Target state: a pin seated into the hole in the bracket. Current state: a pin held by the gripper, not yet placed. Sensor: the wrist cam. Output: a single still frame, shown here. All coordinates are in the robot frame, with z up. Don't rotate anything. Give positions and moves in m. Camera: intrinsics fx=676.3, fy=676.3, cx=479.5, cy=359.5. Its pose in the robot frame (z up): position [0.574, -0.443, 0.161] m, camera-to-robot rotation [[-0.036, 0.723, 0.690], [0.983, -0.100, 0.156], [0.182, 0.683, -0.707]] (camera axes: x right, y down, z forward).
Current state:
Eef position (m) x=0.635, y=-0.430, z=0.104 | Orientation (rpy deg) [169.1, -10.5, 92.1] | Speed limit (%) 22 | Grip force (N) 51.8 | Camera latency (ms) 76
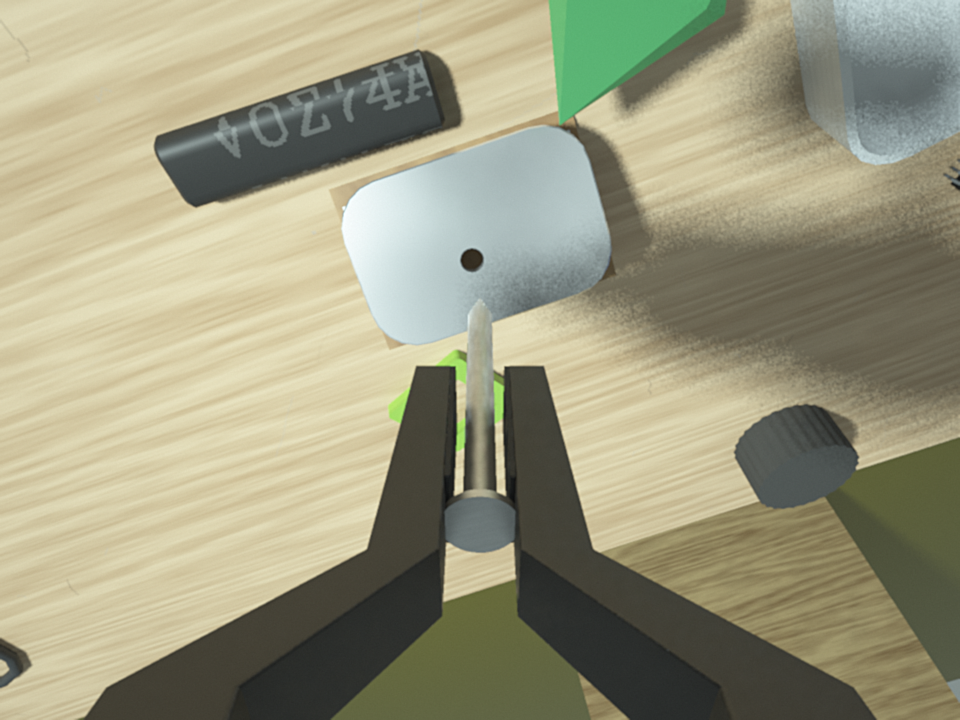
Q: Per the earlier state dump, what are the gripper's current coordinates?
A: x=0.635, y=-0.430, z=0.104

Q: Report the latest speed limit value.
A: 22%

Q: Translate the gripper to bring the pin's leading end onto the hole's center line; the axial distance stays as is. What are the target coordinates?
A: x=0.636, y=-0.430, z=0.104

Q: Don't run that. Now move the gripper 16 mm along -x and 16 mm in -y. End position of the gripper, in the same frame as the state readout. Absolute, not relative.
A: x=0.619, y=-0.446, z=0.104
